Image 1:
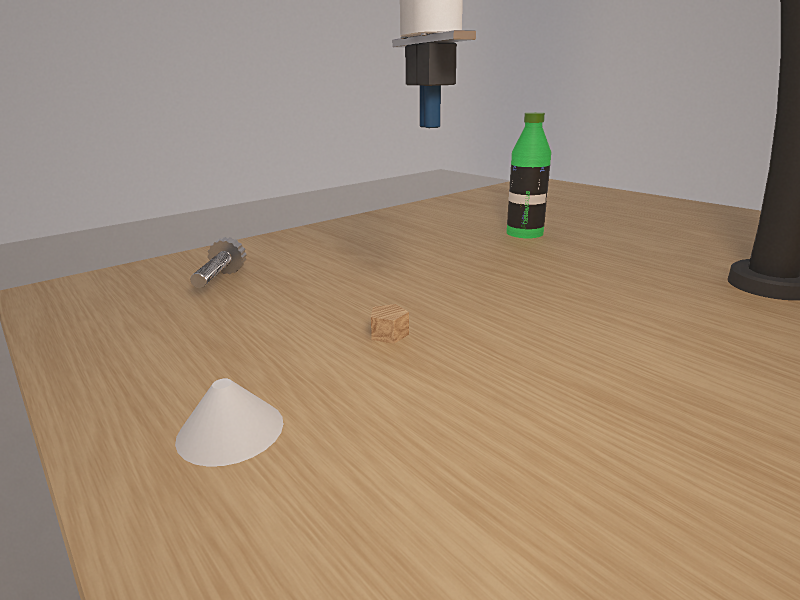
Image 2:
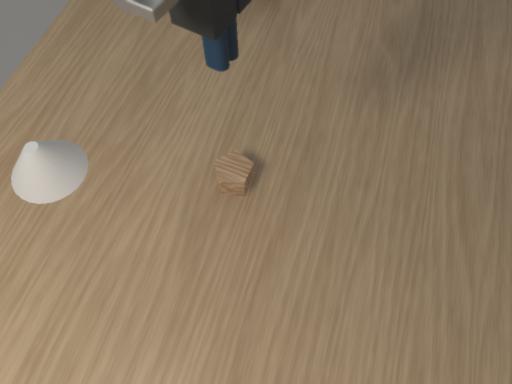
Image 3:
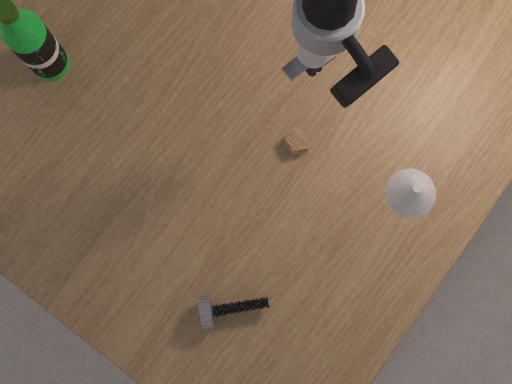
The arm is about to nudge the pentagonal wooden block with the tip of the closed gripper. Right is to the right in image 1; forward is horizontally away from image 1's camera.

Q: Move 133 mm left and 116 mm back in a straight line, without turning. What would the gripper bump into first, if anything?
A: Nothing
